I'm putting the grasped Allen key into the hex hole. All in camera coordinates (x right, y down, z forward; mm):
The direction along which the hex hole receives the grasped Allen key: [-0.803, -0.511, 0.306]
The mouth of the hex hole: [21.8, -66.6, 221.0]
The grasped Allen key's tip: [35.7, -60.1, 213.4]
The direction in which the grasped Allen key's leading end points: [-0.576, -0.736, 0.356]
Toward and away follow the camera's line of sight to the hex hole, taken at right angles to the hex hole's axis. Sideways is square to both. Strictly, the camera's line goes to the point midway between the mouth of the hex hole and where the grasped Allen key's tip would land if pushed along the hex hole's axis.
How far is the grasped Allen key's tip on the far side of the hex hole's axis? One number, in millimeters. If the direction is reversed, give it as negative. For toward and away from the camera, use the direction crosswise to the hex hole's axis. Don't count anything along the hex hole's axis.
-2
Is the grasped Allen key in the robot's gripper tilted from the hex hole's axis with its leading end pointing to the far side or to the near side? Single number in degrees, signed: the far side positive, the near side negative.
10
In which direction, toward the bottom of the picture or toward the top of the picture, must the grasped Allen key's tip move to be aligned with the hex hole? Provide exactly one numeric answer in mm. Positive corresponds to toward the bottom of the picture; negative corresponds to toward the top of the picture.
3
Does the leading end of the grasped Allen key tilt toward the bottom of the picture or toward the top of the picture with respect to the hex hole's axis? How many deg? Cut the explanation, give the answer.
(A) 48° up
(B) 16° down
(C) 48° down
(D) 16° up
D
